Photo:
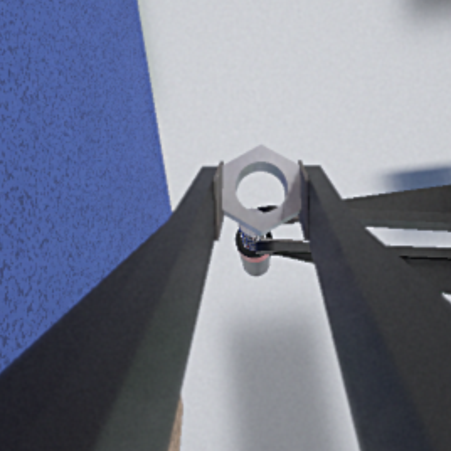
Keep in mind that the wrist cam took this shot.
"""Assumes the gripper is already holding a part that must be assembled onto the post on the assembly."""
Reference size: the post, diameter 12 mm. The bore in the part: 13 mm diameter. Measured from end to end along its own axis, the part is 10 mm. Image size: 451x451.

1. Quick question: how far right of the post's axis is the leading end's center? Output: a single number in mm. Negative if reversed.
3.6
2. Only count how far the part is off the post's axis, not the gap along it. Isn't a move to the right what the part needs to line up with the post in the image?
No
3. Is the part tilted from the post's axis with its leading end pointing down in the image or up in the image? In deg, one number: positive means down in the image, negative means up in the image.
-3.7
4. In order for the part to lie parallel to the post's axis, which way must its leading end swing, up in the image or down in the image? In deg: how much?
down, 3.7 degrees
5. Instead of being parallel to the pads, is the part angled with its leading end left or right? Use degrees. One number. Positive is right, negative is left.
-1.4
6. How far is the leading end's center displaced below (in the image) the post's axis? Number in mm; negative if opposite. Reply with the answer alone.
5.9
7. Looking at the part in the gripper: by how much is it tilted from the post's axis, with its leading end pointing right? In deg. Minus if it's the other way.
-1.4
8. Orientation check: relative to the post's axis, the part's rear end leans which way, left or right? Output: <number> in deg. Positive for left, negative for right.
-1.4
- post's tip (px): (252, 221)
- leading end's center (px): (260, 195)
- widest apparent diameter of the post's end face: 28 px
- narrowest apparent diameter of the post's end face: 28 px
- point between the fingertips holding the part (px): (261, 186)
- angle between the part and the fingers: 29.2 degrees
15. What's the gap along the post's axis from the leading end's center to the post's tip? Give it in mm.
Unclear when looking along the axis: probably 47 to 67 mm. A side view would settle it.
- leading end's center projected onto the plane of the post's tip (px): (261, 236)
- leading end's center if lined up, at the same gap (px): (247, 174)
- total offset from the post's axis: 6.9 mm
